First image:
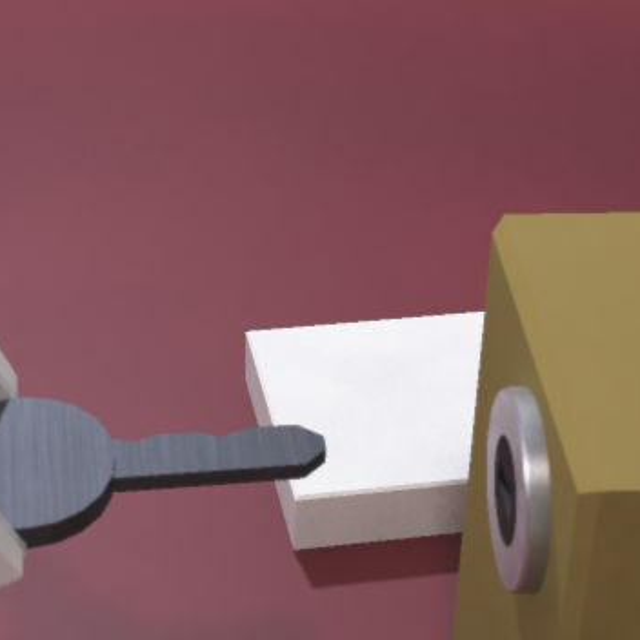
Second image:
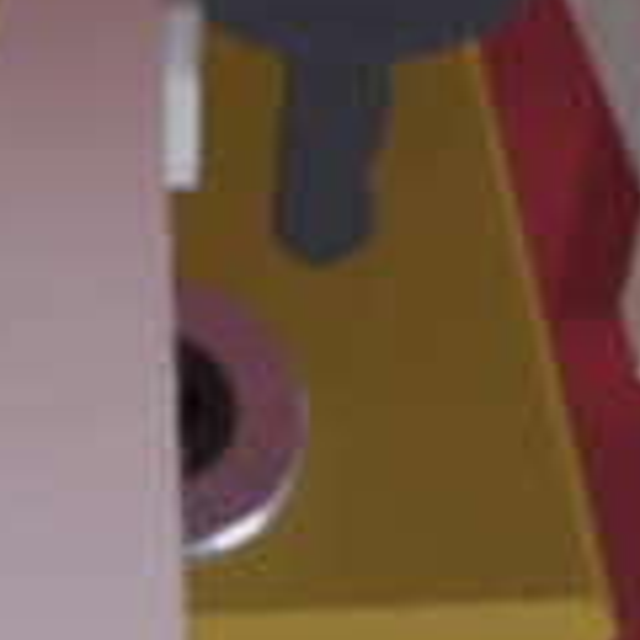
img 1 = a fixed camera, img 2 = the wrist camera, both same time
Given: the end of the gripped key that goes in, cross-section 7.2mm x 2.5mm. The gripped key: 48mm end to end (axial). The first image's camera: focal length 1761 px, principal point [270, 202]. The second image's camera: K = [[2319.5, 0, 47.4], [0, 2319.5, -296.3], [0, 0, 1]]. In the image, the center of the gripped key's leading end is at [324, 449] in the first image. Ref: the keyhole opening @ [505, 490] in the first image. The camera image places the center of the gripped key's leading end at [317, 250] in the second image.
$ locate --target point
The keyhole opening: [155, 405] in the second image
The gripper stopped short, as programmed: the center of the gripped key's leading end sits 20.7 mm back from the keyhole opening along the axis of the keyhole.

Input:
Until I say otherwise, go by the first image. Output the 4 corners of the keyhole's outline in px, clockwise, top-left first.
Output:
[500, 459], [512, 501], [510, 521], [498, 479]

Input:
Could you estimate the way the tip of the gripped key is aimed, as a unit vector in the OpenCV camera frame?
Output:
[0.99, -0.05, 0.13]

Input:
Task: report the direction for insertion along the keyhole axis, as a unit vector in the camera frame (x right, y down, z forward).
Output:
[1.00, -0.01, 0.07]

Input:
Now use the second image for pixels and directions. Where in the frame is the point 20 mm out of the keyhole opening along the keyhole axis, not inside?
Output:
[181, 274]

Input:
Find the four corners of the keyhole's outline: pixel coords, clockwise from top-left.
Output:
[105, 389], [201, 386], [206, 421], [108, 425]

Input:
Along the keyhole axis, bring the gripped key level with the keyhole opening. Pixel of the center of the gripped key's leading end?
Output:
[280, 387]

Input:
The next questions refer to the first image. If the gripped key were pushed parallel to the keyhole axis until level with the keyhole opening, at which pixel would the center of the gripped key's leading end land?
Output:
[489, 445]

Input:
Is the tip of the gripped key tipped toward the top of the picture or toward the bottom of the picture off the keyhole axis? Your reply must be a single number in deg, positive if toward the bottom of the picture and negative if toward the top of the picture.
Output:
-3

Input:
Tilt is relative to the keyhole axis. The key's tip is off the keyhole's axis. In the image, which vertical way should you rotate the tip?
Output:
Down

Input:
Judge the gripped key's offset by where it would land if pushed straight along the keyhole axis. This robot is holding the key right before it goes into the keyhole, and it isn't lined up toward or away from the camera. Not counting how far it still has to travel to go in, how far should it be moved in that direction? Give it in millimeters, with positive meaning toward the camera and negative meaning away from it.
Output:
+9 mm

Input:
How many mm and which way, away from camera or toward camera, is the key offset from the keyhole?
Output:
9 mm away from the camera.

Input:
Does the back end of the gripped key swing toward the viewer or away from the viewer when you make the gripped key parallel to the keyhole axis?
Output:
away

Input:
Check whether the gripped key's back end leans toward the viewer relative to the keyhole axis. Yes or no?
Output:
yes
